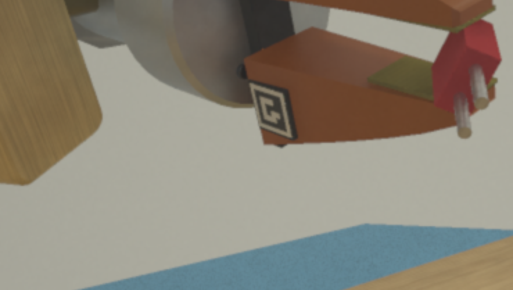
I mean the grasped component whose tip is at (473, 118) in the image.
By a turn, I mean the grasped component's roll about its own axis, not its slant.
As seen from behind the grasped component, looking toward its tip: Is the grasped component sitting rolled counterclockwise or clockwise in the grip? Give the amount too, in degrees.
counterclockwise, 29°

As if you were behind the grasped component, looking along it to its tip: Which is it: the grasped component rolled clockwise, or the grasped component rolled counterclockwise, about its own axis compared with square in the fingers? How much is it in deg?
counterclockwise, 29°

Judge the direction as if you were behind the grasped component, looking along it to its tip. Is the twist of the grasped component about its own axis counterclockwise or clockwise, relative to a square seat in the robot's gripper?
counterclockwise

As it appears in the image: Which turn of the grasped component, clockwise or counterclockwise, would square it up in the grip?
counterclockwise
